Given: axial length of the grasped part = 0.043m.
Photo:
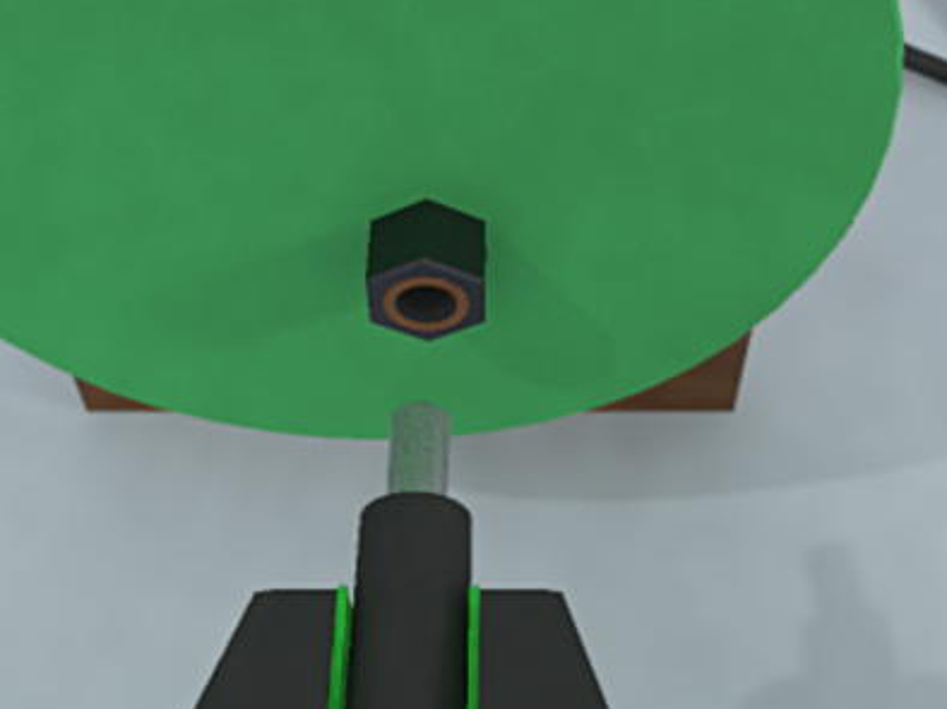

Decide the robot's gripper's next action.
It's lined up and straight, so guide it straight in.
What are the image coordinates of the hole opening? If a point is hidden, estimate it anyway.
(426, 304)
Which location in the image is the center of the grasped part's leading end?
(421, 412)
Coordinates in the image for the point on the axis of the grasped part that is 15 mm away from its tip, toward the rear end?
(414, 563)
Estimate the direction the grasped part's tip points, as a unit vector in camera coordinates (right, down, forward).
[0.00, -0.73, 0.68]
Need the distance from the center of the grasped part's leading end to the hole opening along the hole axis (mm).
12
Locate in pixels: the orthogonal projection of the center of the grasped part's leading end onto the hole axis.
(421, 411)
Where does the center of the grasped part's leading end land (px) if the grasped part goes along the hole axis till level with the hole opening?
(426, 305)
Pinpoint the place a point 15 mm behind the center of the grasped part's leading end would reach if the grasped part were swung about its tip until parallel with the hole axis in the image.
(414, 563)
